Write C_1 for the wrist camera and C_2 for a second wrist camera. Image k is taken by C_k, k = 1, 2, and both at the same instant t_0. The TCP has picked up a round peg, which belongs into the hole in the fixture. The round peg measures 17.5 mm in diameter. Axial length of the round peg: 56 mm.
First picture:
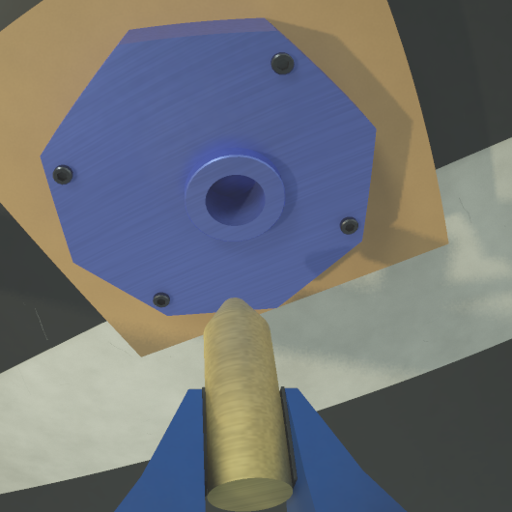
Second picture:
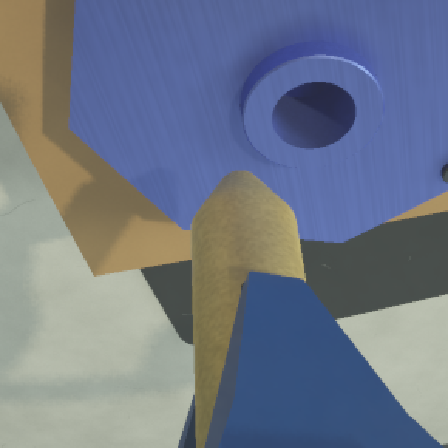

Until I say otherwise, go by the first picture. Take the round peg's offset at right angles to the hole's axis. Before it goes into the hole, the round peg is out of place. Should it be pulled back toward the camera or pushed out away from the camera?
Pulled back
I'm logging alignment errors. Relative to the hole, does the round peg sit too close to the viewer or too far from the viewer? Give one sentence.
It sits too far from the viewer.
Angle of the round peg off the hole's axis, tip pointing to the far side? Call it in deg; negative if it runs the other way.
0.0
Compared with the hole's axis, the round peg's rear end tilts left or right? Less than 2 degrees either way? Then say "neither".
neither
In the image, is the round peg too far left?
Yes
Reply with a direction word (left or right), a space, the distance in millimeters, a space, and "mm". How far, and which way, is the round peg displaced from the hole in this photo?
left 3.9 mm
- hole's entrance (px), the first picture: [235, 201]
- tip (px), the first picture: [234, 306]
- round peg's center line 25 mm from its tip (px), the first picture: [240, 378]
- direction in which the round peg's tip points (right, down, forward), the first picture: [0.00, -0.71, 0.70]
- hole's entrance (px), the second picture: [314, 116]
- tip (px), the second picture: [239, 184]
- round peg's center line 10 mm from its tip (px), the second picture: [243, 226]
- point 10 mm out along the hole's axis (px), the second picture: [321, 148]
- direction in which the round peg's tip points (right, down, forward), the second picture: [0.00, -0.71, 0.70]
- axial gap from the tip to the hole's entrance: 25.6 mm
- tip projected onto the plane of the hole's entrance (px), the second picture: [230, 95]
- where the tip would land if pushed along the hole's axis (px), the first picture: [228, 250]
